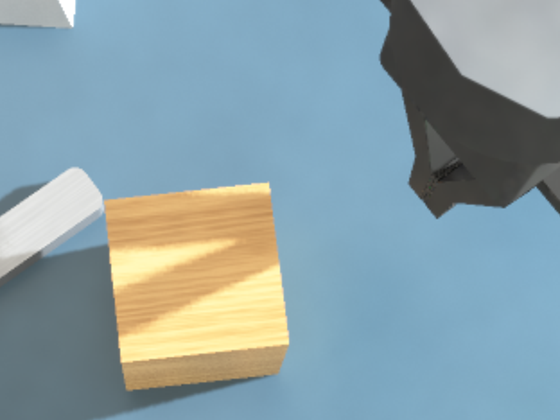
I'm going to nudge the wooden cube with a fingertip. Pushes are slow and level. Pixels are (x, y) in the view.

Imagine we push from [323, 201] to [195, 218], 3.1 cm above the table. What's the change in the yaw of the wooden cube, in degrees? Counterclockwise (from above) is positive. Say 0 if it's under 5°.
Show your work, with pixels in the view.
In the view, it goes mostly left.
The center of mass is at [194, 290].
The push's line passes above the center of mass.
Pushing left, above the center of mass, turns it counterclockwise.
Answer: 35
